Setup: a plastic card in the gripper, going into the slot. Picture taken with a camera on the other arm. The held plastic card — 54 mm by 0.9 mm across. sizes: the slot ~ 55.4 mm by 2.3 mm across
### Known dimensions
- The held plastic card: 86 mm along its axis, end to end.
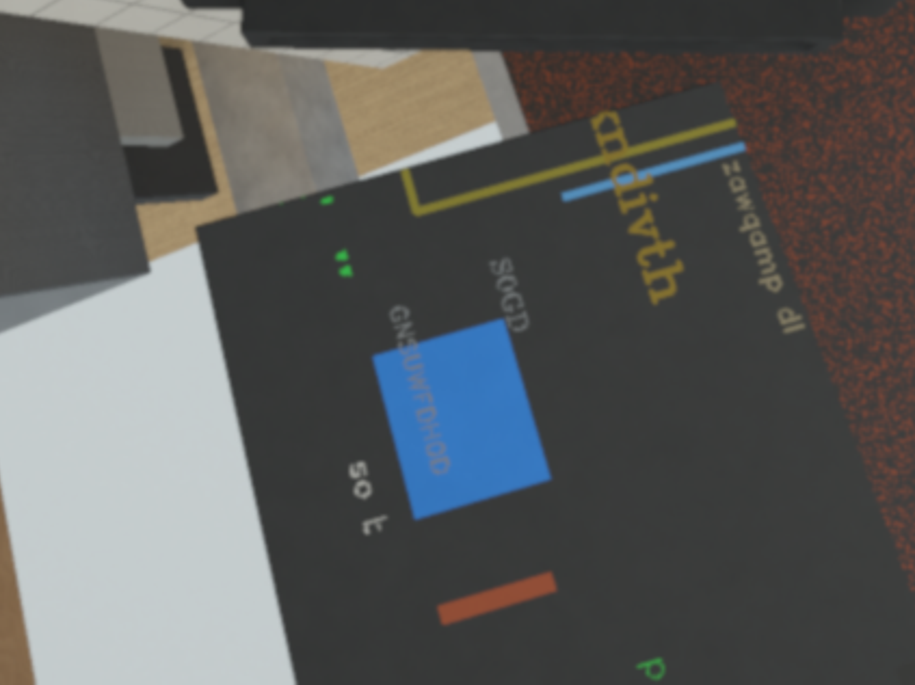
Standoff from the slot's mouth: 11.5 mm
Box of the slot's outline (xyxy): [267, 37, 810, 49]
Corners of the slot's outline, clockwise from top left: (267, 37), (810, 44), (801, 49), (271, 43)
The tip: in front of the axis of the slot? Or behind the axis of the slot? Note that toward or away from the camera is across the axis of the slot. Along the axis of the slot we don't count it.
In front
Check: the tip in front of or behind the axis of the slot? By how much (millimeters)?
2.2 mm in front
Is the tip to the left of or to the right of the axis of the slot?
Left
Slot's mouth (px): (536, 43)
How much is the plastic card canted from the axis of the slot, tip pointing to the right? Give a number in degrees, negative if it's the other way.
-16
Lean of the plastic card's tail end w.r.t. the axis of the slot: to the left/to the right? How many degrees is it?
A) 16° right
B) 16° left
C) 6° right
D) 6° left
A
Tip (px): (460, 152)
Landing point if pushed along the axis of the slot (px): (459, 39)
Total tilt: 16°
